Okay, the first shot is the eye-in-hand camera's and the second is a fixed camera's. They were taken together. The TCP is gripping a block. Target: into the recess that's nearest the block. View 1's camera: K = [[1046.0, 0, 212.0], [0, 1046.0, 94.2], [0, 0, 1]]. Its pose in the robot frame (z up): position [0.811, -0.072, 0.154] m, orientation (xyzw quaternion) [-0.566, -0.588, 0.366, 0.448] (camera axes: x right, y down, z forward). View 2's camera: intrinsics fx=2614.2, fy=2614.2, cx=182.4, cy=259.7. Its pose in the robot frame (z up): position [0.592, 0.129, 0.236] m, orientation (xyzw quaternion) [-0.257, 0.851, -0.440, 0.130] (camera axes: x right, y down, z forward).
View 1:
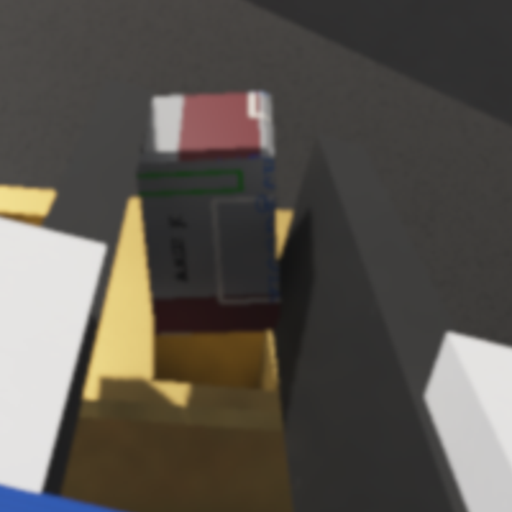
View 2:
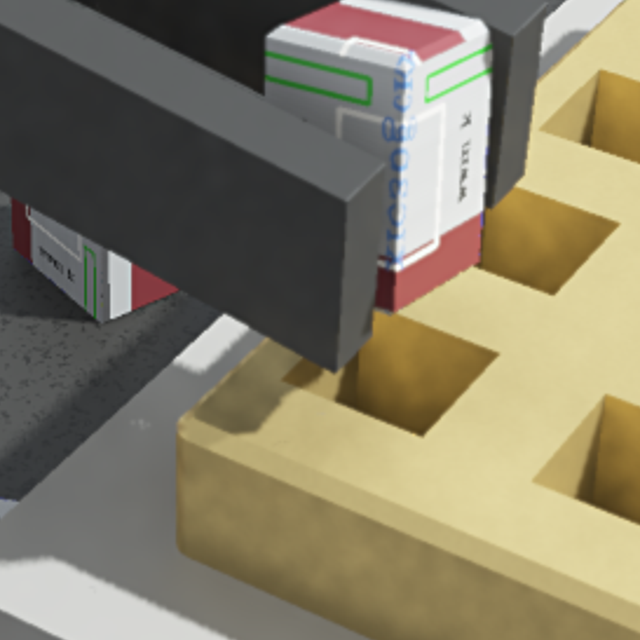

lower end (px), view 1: (218, 299)
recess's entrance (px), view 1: (212, 350)
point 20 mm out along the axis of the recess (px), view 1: (229, 218)
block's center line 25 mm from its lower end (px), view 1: (206, 130)
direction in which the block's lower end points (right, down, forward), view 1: [0.06, 0.90, 0.44]
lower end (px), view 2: (369, 275)
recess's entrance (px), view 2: (391, 366)
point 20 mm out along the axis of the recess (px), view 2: (401, 203)
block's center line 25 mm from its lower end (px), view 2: (380, 36)
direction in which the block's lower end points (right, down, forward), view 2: [-0.01, 0.92, 0.40]
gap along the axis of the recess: 10 mm
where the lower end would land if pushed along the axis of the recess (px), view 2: (365, 353)
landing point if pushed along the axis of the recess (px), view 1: (210, 363)
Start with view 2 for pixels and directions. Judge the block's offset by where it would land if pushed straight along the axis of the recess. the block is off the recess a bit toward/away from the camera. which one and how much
away, 2 mm
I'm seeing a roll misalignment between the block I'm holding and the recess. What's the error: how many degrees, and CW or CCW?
4° CW
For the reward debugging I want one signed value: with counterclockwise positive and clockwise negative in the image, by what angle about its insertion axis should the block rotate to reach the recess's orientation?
4°
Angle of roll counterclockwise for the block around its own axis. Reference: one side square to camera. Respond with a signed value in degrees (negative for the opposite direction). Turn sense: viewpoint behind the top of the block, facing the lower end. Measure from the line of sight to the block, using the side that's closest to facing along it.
-32
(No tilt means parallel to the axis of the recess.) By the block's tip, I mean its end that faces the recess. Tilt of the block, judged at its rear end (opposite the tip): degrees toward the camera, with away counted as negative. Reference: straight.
-12°
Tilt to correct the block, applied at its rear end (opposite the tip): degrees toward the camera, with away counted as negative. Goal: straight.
12°
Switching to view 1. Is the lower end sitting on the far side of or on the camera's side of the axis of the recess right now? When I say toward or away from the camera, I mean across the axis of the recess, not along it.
camera's side
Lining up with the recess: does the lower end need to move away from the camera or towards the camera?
away
